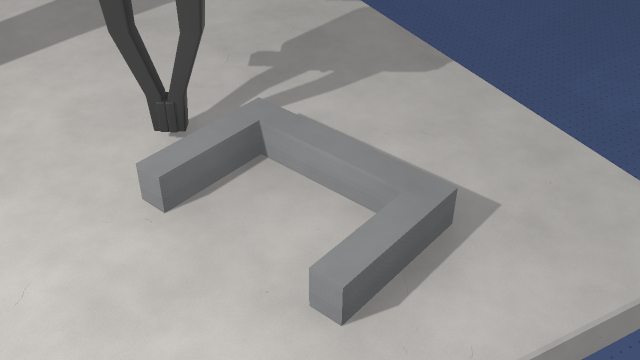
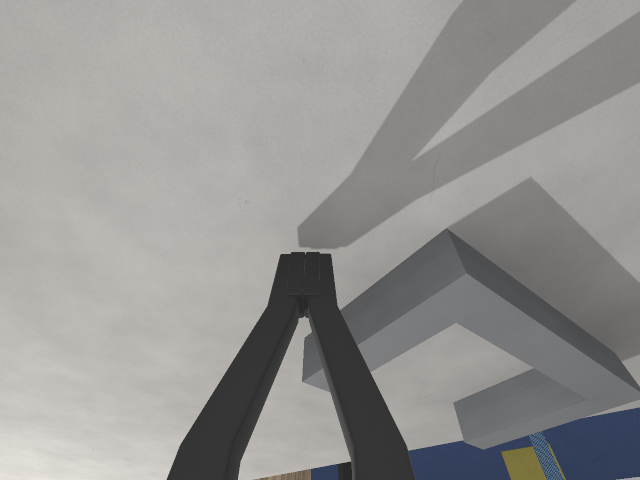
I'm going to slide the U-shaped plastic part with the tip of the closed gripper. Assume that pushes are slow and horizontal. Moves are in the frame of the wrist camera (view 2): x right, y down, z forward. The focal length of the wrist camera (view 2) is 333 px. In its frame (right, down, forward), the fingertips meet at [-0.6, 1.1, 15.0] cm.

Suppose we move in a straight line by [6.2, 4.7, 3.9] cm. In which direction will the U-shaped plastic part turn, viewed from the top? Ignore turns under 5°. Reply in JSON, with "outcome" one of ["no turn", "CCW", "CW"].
{"outcome": "CCW"}

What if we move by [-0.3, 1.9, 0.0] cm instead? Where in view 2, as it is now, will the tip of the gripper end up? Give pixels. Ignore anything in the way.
[300, 306]

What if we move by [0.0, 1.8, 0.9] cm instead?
[307, 299]

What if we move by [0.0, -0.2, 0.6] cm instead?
[306, 258]
